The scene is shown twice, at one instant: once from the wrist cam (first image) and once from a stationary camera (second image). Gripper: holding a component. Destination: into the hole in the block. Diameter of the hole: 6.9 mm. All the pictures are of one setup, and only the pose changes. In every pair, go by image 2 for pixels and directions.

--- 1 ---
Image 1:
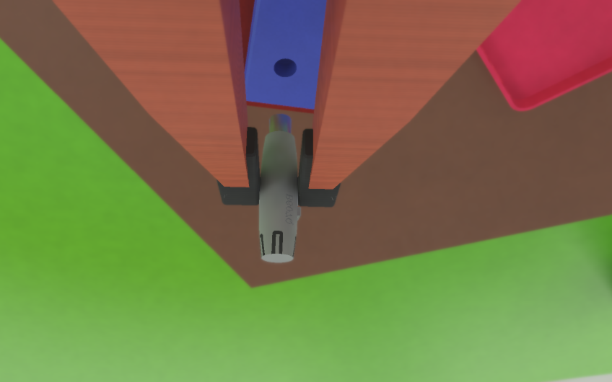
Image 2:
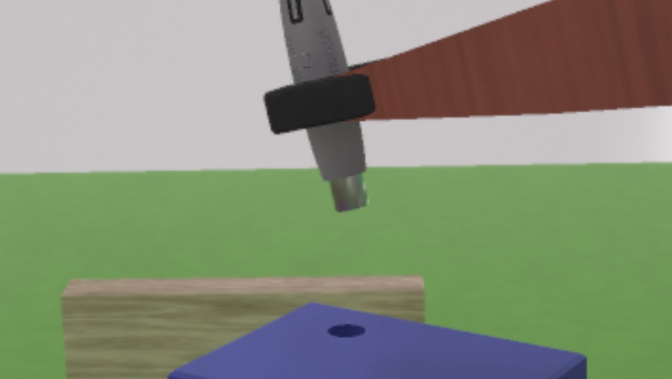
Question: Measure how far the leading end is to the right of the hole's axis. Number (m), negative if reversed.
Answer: 0.0015
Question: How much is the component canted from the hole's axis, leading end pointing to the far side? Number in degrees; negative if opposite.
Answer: -7.3

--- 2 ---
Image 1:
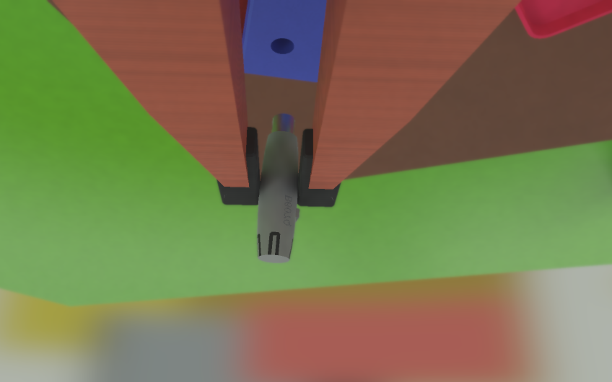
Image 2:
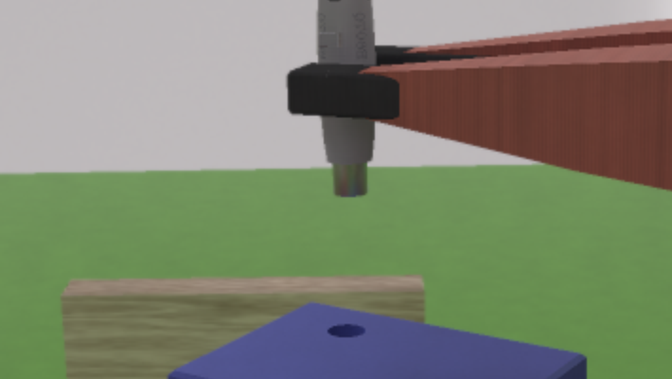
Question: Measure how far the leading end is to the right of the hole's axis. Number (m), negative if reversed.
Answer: 0.0012
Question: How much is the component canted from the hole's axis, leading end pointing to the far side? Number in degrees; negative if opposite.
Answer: -3.2

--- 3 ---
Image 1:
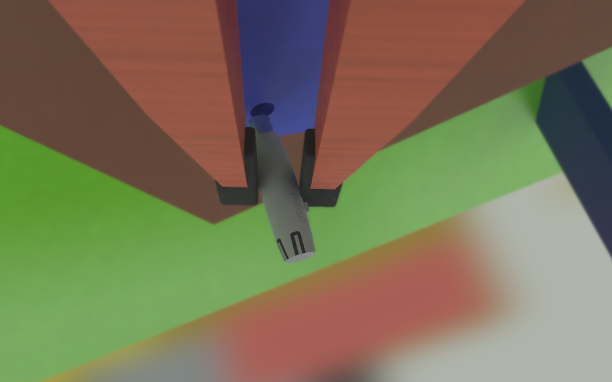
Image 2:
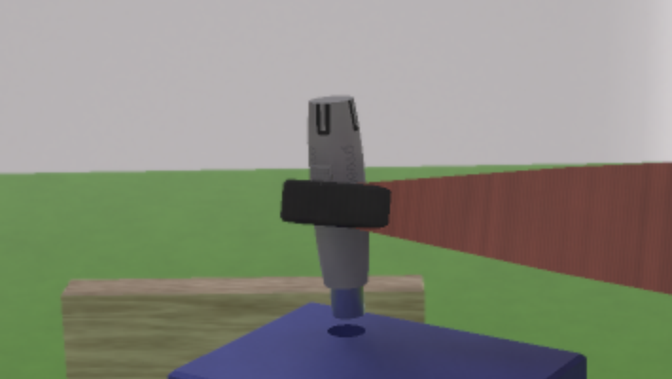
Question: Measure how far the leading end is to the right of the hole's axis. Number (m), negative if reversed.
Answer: 0.0005
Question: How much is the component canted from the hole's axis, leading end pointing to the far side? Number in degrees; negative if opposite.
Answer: -2.5

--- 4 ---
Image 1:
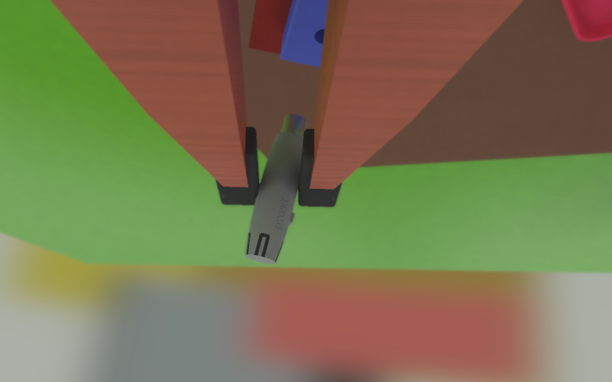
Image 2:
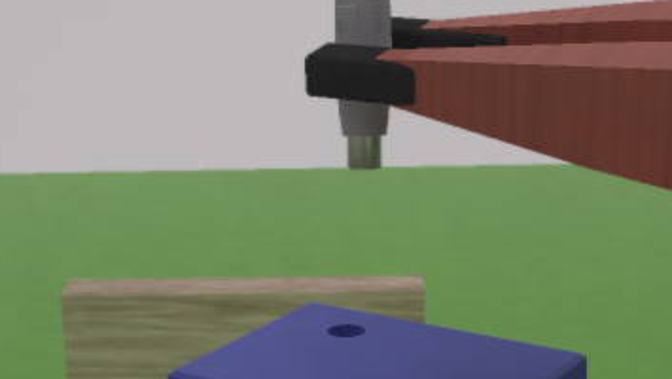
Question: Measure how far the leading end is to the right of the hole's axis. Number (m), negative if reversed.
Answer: 0.0038
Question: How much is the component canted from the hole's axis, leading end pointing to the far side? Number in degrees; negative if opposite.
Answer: -7.4

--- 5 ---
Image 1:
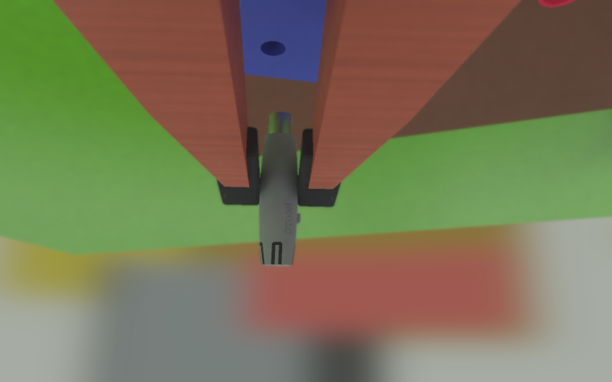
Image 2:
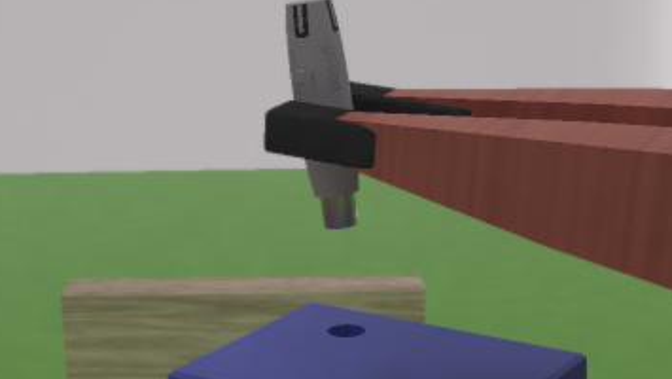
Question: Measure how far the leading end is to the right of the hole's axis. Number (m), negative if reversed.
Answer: -0.0005
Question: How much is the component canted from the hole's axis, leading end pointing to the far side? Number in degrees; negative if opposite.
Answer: -3.4

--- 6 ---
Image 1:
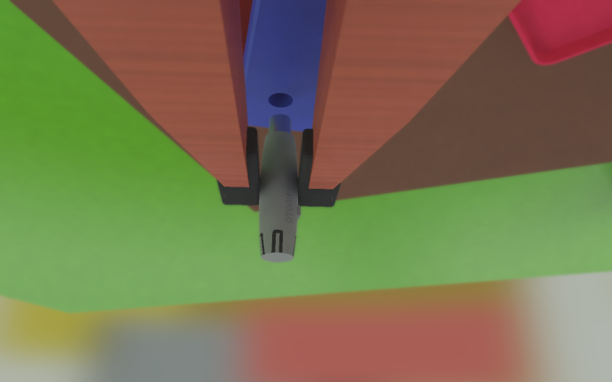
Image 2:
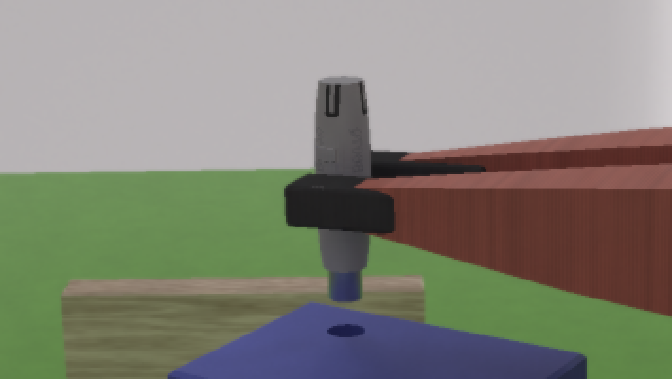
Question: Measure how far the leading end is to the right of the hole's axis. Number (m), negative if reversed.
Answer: -0.0001
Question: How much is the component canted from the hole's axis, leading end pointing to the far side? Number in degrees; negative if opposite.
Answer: 0.0
